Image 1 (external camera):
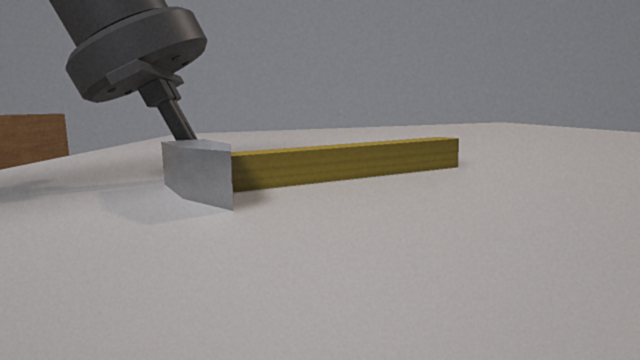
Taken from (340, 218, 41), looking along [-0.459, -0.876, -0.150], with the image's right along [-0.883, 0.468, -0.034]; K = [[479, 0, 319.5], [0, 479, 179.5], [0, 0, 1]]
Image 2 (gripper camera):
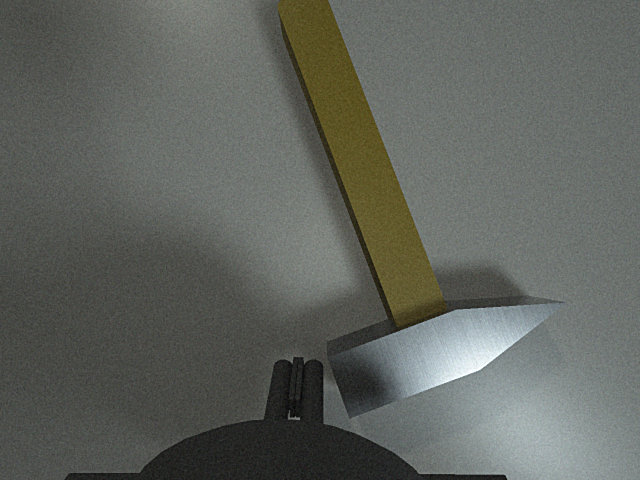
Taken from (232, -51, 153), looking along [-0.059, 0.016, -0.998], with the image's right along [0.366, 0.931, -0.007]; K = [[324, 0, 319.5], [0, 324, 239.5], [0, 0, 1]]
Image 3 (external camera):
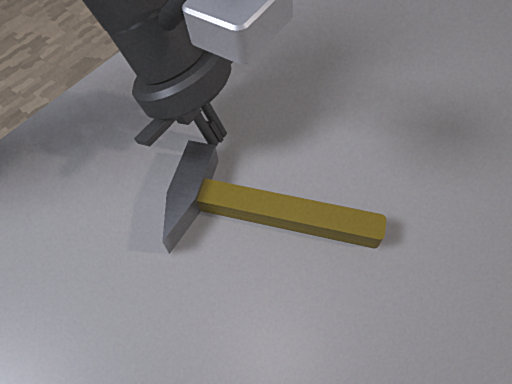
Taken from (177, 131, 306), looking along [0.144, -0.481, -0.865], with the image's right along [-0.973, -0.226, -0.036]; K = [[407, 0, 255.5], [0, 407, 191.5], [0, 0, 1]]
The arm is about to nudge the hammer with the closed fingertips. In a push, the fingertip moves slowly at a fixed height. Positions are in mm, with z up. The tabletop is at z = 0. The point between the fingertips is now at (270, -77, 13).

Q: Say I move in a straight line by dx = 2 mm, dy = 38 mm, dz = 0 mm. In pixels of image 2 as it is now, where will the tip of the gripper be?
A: (384, 337)

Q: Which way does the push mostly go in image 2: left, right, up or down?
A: right

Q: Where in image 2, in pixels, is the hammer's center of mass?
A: (414, 326)

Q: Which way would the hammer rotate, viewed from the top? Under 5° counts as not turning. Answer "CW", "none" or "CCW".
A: none

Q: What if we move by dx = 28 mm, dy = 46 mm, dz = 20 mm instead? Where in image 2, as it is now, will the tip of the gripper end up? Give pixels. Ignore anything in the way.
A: (442, 409)

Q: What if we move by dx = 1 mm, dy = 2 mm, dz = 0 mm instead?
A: (304, 365)

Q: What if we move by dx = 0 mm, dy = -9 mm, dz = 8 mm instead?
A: (275, 379)
